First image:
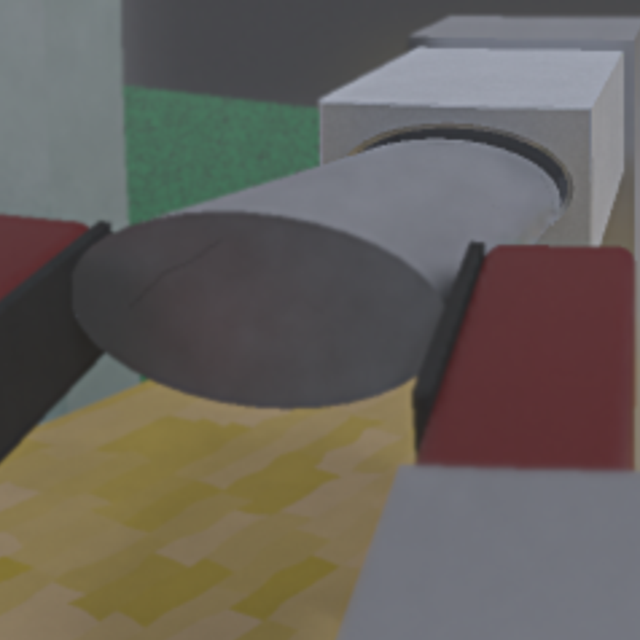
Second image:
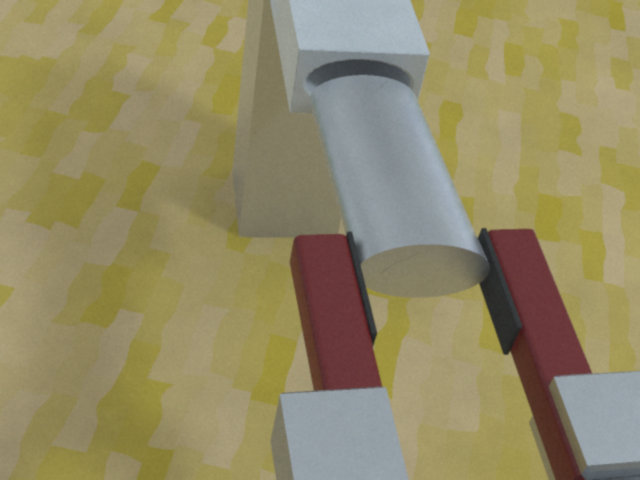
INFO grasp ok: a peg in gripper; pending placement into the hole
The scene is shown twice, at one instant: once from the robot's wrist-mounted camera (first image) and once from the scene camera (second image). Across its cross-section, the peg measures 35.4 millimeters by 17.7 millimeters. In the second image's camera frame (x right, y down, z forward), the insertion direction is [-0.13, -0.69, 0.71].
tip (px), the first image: (443, 197)
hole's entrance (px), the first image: (453, 185)
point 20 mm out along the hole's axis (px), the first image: (427, 215)
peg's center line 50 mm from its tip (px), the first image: (358, 247)
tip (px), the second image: (363, 99)
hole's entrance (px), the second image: (359, 84)
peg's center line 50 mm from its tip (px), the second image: (394, 187)
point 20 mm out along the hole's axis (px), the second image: (368, 121)
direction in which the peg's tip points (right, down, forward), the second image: [-0.14, -0.61, 0.78]
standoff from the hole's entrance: 8.5 mm
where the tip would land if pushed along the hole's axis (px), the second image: (359, 84)
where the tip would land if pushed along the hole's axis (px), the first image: (453, 185)

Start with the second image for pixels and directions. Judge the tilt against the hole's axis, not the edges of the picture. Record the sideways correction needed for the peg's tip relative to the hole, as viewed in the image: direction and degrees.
Right, 2°

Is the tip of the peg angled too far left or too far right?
Too far left

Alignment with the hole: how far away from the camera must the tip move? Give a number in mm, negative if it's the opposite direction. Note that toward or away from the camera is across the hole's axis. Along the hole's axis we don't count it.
0.0

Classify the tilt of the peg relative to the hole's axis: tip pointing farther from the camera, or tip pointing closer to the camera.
farther

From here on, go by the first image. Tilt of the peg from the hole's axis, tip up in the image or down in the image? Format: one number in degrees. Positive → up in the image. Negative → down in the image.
-6
